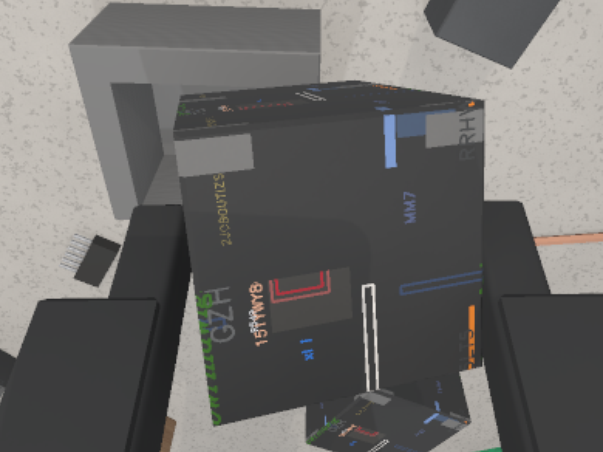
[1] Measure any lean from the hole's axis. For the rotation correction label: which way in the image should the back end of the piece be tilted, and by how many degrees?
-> Left, 8°
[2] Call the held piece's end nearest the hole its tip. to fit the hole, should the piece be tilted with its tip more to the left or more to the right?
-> right
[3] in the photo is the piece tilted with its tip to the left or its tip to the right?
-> left
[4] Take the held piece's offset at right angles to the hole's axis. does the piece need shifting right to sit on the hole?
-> no
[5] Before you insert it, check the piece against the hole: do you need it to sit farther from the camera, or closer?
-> Farther
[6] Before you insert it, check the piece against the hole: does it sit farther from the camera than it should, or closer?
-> Closer
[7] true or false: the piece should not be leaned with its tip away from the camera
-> true
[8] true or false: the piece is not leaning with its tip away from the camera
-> false
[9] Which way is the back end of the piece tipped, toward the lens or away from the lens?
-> Toward the lens
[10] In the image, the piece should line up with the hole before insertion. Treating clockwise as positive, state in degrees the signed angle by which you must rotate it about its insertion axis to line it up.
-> +3°
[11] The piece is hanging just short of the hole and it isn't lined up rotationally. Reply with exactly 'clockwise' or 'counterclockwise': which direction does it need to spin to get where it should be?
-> clockwise
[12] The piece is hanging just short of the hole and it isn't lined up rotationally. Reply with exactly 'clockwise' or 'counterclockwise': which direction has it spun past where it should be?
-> counterclockwise
